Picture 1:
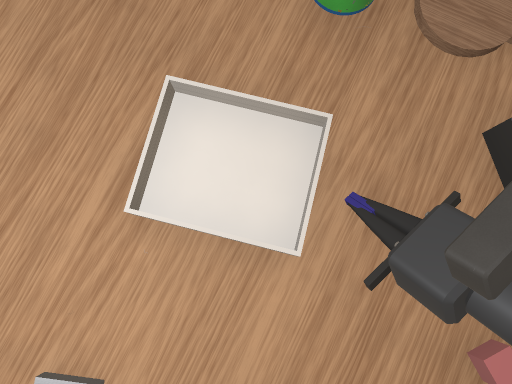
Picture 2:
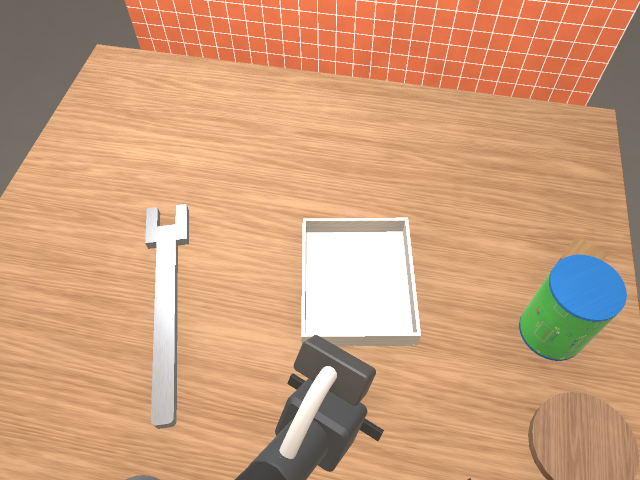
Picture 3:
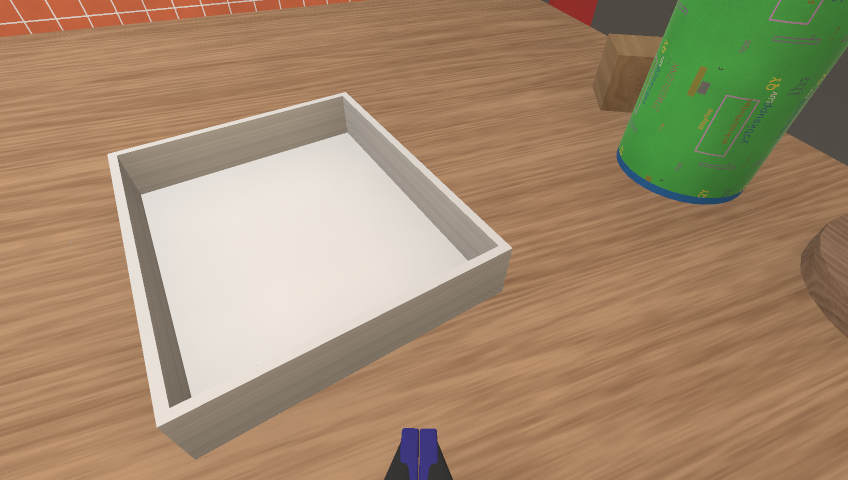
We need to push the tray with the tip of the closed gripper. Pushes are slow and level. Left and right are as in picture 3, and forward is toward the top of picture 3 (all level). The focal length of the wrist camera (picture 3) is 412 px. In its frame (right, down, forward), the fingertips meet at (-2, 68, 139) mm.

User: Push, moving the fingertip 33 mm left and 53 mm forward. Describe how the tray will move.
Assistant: It slides along with almost no turn.
